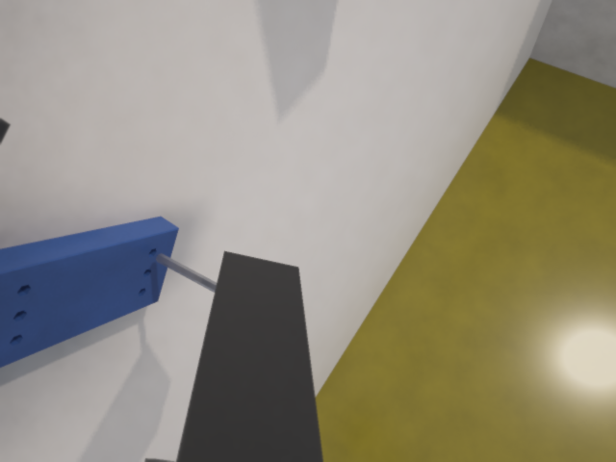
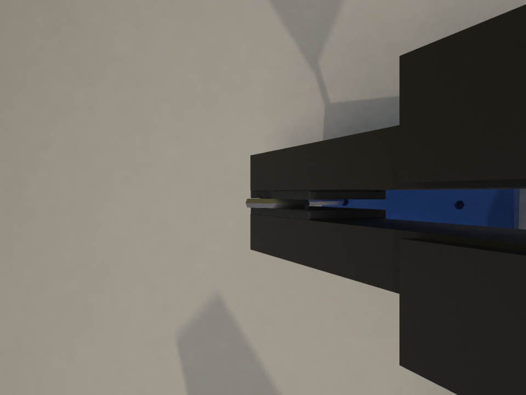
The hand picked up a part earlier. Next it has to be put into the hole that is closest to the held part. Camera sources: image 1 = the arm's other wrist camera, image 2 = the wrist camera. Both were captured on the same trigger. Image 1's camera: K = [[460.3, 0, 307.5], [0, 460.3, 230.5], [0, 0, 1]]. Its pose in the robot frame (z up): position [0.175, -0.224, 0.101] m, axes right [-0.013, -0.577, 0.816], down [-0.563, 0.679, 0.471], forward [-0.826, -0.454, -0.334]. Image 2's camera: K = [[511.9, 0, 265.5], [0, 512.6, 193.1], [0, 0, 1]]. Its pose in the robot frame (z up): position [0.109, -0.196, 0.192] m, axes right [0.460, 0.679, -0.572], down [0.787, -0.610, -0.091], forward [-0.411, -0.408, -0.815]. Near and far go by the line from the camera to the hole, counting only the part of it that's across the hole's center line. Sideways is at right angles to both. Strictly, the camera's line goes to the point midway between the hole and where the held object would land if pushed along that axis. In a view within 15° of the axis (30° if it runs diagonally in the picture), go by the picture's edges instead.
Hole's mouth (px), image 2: (344, 201)
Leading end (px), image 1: (158, 257)
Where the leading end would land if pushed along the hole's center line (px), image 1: (152, 253)
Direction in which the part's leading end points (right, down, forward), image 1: [-0.86, -0.38, 0.34]
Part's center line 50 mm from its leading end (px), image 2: (263, 202)
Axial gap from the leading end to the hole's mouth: 2.9 mm
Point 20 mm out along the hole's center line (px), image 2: (320, 197)
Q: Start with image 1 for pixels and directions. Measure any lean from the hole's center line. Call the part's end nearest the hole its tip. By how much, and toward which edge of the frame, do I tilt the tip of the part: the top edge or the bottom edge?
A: 5° toward the top edge
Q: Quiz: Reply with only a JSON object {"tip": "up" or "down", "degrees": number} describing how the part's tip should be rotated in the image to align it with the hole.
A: {"tip": "up", "degrees": 5}
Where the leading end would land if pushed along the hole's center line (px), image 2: (344, 201)
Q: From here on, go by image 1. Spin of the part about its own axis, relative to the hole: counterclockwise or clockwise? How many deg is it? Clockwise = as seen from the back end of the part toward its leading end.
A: Can't tell exactly from this view: probably between 11 deg clockwise and 21 deg counterclockwise. I'd look again from closer, or from another side.
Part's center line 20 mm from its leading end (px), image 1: (205, 282)
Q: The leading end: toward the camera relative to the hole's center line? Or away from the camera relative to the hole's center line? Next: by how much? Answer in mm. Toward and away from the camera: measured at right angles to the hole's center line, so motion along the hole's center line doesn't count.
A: Away, 0.1 mm
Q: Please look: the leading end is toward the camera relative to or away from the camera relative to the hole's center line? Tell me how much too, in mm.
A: Away, 0.1 mm
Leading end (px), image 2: (341, 201)
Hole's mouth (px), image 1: (152, 252)
